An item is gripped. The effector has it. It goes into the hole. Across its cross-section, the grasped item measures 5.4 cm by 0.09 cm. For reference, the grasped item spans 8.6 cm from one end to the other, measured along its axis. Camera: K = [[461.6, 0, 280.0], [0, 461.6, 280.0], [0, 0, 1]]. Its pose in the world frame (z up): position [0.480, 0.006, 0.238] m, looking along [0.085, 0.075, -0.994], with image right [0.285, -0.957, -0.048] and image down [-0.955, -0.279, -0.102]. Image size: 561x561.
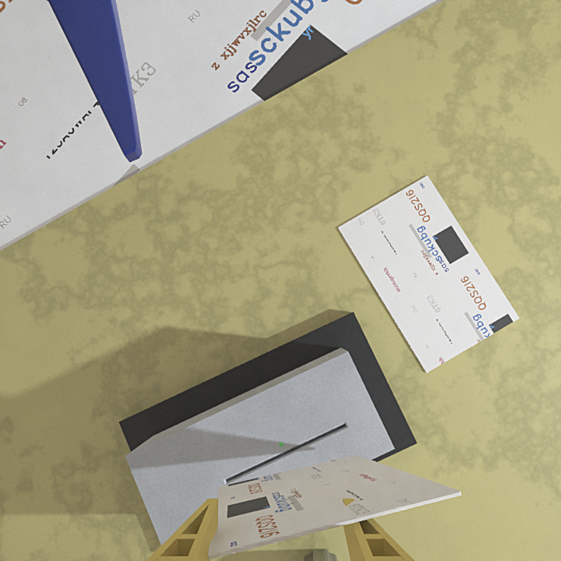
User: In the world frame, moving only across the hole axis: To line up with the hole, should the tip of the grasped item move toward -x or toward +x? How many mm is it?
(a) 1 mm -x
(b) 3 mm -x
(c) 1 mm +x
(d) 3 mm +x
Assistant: d

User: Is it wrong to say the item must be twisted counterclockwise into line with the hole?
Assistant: No
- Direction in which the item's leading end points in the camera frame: [-0.10, 0.27, 0.96]
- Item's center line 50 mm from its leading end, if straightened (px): (283, 527)

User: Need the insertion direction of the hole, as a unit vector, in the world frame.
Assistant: [0.00, 0.00, -1.00]

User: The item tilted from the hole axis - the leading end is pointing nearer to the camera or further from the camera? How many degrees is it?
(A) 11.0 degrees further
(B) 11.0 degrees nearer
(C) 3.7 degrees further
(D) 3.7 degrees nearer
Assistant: A

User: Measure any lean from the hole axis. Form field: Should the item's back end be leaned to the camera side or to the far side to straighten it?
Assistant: The back end should be leaned 11.0° to the far side.

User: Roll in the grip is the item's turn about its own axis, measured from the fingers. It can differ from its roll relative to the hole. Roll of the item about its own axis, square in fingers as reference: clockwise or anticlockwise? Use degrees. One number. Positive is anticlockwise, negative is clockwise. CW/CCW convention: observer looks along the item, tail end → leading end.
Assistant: 11.5
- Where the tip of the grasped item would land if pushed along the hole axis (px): (290, 462)
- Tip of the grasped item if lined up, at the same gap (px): (284, 461)
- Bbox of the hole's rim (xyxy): [227, 424, 343, 481]

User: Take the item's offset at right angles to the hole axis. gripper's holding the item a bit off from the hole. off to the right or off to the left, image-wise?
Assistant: to the right

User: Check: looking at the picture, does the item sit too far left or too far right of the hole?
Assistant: Too far right
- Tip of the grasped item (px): (289, 471)
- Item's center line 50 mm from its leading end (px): (310, 493)

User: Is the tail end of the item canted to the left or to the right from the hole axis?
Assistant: Right

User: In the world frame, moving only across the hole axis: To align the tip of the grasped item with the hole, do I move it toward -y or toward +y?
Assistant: +y

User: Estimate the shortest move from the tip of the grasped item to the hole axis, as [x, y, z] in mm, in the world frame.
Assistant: [2.9, 2.8, 0.0]

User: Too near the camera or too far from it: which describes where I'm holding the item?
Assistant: Too far from it.

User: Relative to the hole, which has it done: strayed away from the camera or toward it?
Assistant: away

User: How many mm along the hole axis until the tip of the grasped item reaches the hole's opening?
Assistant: Can't tell exactly when looking along the axis: about 4 to 25 mm. A side view would help.
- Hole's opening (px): (285, 453)
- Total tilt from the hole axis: 13.2 degrees
